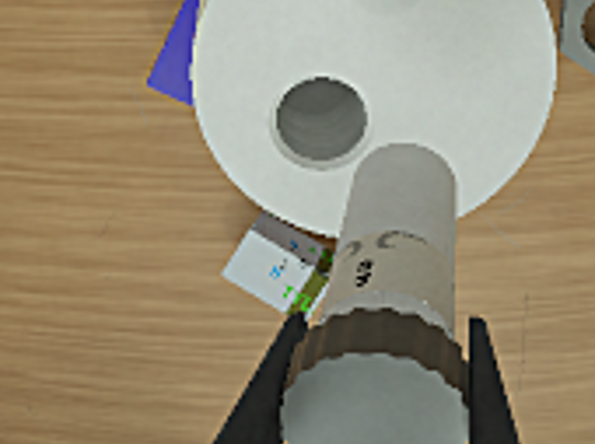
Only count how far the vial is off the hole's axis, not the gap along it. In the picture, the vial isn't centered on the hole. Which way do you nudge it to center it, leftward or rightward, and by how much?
Leftward, 14 mm
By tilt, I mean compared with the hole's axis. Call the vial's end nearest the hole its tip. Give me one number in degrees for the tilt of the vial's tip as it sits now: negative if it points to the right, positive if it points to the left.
-12°
